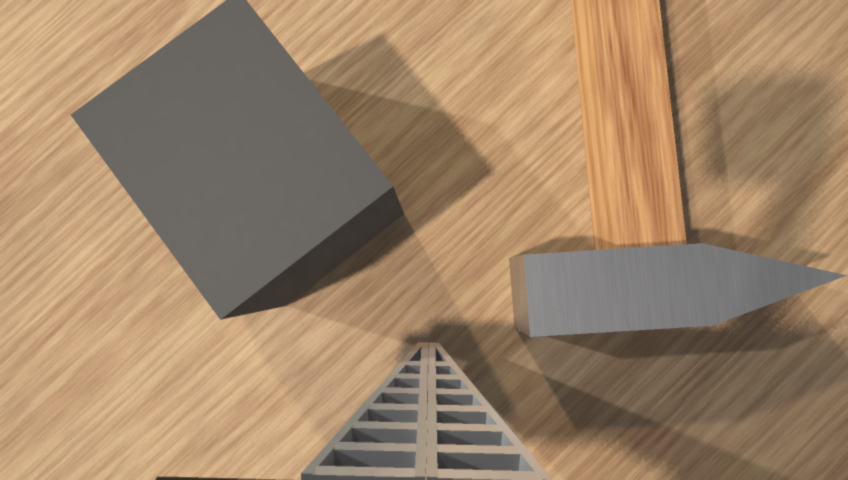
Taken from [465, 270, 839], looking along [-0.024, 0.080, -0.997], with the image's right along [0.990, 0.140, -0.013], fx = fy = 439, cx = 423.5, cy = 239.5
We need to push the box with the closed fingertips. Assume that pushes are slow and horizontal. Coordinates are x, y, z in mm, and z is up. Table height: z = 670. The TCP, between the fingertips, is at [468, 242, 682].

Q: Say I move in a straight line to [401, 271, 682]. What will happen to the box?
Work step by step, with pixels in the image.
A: The push goes from [428, 354] to [254, 247].
In the image, it goes mostly left.
The center of mass is at [266, 172]. Projected to the push's height, it's at [280, 182].
The push's line passes below the center of mass.
Pushing left, below the center of mass, turns it clockwise.
Answer: It slides, and turns clockwise by about 25° (seen from above).

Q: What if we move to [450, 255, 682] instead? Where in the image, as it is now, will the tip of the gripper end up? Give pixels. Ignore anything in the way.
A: [381, 310]

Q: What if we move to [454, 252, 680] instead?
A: [393, 322]
